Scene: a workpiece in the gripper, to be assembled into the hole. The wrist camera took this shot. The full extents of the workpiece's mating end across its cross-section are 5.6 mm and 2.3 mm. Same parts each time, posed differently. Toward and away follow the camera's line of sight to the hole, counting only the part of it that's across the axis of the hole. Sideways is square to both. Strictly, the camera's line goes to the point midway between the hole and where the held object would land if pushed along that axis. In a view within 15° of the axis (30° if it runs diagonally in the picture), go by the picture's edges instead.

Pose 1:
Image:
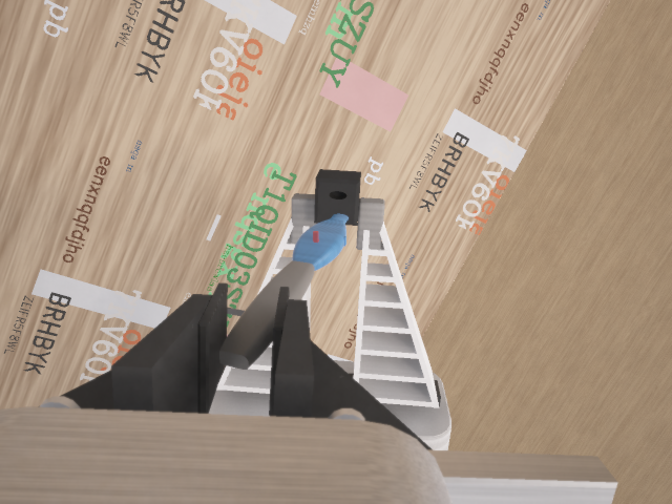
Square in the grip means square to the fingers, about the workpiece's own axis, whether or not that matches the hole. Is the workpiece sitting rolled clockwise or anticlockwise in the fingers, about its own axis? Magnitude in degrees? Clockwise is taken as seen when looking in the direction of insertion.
7 degrees anticlockwise
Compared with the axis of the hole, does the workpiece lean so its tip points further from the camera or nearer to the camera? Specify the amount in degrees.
11 degrees nearer
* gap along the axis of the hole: 15 mm

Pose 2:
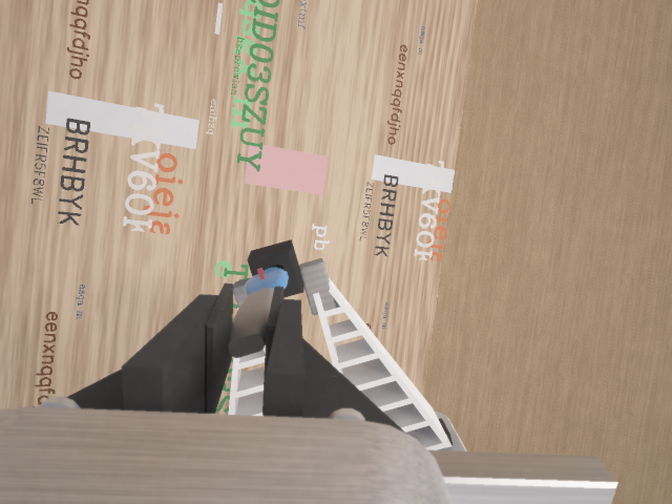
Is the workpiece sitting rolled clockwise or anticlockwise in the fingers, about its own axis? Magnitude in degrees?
21 degrees anticlockwise
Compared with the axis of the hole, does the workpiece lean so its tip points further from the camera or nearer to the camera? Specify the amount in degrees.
3 degrees further
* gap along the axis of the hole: 0 mm

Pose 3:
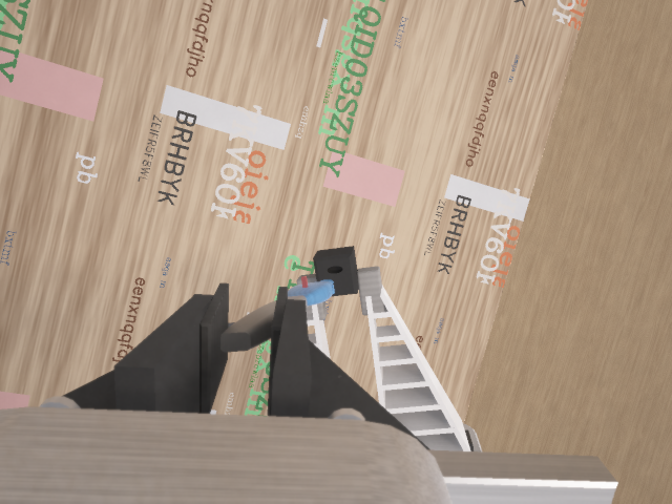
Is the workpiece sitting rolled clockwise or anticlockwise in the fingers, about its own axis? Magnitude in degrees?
12 degrees anticlockwise
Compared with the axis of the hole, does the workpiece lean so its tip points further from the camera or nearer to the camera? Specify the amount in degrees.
3 degrees further
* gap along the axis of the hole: 27 mm

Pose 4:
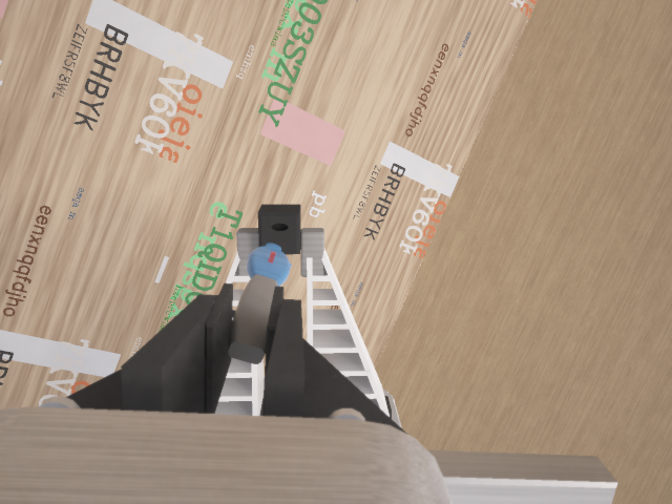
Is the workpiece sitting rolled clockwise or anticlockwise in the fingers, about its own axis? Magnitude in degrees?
15 degrees clockwise
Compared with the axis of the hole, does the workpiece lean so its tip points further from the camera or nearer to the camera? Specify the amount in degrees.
1 degree nearer
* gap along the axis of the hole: 20 mm

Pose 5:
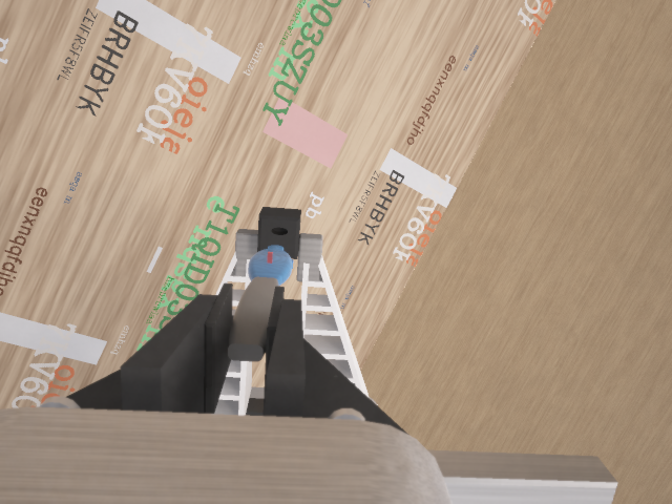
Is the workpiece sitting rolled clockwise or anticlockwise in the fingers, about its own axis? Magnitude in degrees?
0 degrees
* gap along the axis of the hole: 21 mm

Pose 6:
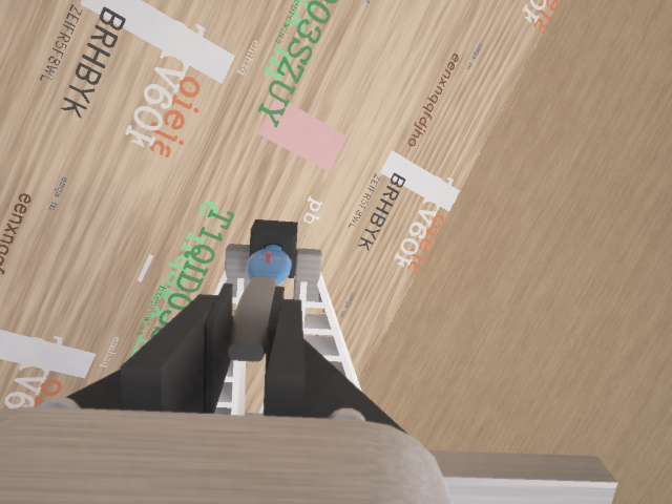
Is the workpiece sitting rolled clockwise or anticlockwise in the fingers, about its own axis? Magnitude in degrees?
0 degrees
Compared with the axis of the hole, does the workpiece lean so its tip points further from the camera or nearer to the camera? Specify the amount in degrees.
0 degrees
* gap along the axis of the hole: 0 mm

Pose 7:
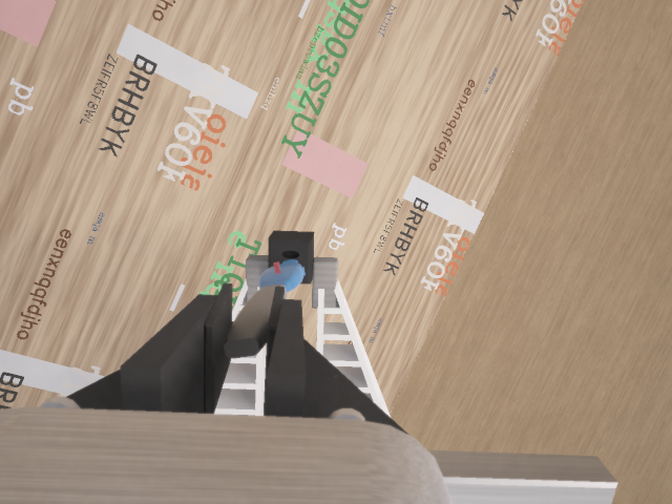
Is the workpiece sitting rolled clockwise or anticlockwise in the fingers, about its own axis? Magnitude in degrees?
14 degrees anticlockwise
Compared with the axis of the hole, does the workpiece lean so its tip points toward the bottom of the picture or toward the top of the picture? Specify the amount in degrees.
1 degree down
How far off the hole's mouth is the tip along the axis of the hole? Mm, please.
Unclear from nearly end-on: probably 0 to 16 mm. A side view would settle it.

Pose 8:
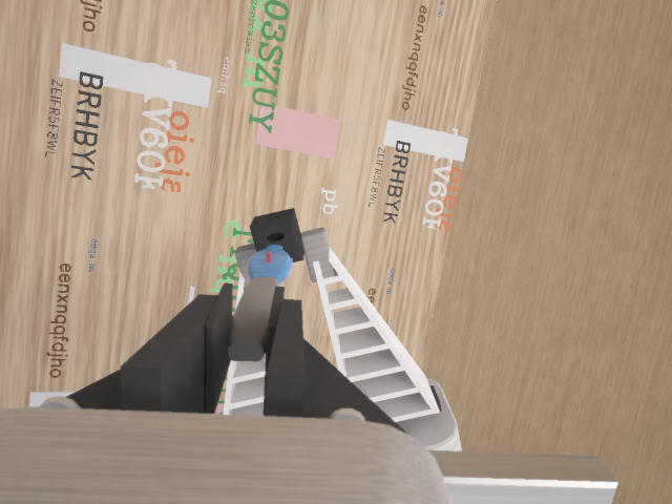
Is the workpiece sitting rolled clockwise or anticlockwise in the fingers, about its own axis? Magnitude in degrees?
3 degrees anticlockwise
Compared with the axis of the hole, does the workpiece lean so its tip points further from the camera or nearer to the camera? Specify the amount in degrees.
0 degrees
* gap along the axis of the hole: 8 mm
